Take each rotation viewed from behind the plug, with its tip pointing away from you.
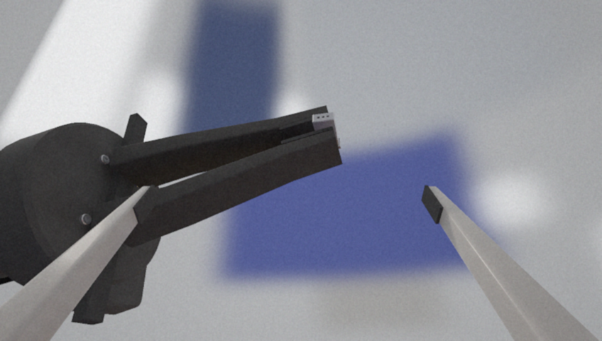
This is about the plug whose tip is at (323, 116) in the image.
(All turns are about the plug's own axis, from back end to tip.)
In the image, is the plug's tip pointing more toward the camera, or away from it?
toward
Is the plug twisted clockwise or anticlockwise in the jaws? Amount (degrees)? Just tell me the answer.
10° anticlockwise
